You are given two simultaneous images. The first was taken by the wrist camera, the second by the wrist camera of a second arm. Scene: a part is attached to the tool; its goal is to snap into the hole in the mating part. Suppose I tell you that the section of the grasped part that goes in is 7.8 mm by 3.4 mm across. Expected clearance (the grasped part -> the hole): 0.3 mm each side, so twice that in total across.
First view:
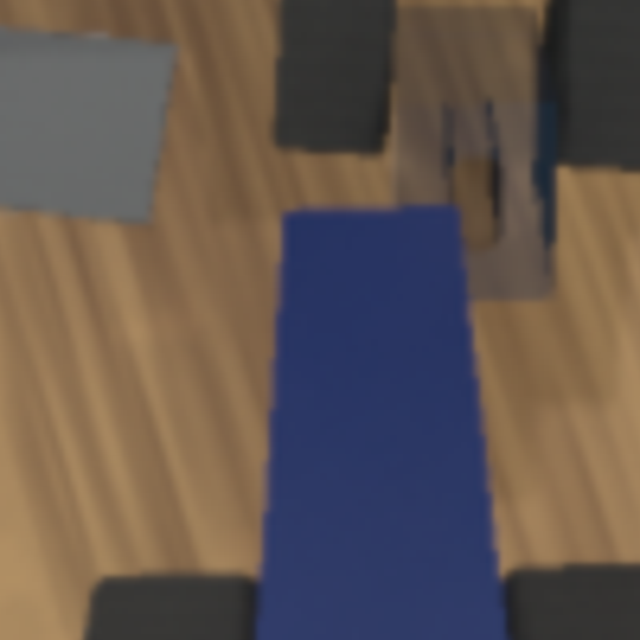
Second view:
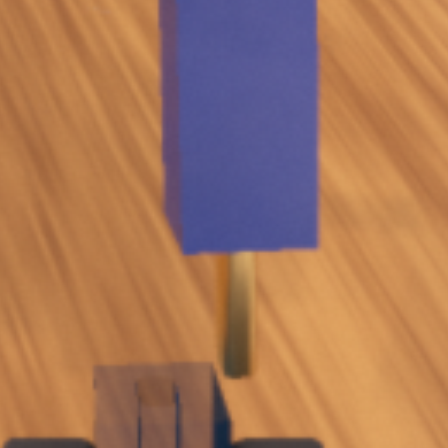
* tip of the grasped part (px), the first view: [372, 250]
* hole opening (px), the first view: [476, 204]
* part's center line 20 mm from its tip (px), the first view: [375, 376]
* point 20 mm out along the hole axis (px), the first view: [490, 321]
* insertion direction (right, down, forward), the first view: [-0.01, -0.43, 0.90]
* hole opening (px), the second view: [157, 391]
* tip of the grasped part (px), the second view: [236, 366]
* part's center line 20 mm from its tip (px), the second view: [233, 173]
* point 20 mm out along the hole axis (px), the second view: [153, 192]
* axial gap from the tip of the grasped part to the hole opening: 1 mm
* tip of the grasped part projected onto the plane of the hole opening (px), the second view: [236, 376]
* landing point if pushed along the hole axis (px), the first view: [372, 244]
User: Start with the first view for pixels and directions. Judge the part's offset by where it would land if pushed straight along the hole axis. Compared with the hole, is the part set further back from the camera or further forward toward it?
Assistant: Further back
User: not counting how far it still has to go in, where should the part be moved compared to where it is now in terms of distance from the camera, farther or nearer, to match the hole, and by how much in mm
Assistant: nearer, 3 mm
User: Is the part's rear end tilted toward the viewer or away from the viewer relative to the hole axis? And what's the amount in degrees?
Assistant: 0.9° away
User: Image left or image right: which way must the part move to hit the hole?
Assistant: Image right
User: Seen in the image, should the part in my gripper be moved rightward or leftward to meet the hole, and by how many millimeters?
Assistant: Rightward, 8 mm
